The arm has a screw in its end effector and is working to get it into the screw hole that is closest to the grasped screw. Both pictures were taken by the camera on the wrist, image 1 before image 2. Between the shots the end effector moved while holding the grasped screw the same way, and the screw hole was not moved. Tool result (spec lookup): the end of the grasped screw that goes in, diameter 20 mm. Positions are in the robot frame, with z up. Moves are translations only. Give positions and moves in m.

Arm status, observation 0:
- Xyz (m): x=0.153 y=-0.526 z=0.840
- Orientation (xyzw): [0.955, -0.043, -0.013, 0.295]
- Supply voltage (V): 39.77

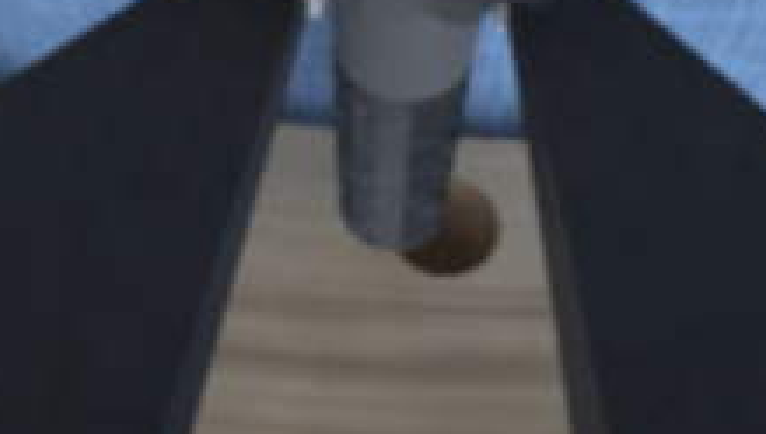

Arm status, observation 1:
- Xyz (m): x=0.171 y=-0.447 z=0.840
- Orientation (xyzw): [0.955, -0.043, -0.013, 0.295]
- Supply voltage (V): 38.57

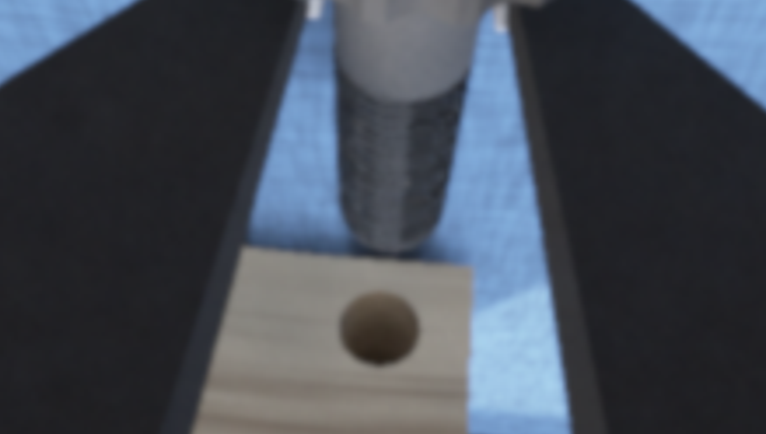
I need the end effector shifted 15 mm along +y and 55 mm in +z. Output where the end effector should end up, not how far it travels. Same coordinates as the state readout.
x=0.171 y=-0.432 z=0.895

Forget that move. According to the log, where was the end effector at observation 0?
x=0.153 y=-0.526 z=0.840
